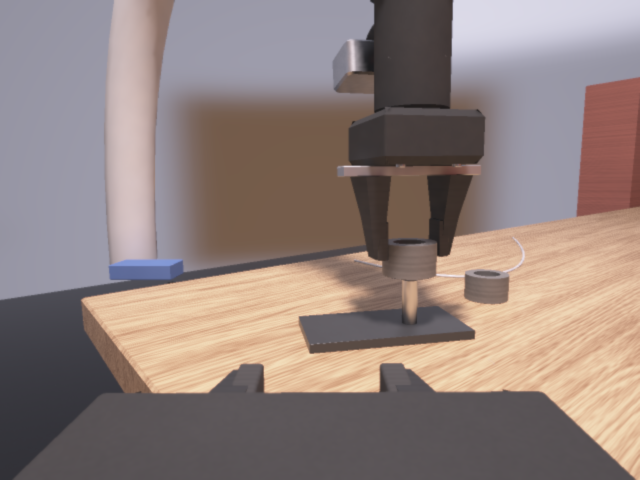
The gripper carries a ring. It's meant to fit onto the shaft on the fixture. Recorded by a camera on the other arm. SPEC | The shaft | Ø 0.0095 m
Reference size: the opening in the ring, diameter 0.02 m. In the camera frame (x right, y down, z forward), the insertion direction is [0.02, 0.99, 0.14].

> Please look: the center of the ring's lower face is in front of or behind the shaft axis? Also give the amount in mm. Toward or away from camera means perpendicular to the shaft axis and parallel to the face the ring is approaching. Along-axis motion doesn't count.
Unclear from this view: somewhere between 8 mm in front and 4 mm behind. I'd look again from closer, or from another side.

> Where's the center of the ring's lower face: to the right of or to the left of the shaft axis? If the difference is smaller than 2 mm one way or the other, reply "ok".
ok
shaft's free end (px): (409, 279)
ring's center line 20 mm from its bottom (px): (409, 242)
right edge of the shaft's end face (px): (417, 279)
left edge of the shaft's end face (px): (402, 279)
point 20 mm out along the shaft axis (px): (410, 248)
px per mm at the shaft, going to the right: 1.6
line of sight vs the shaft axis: 76°
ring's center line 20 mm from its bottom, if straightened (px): (409, 242)
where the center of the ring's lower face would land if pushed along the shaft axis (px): (408, 280)
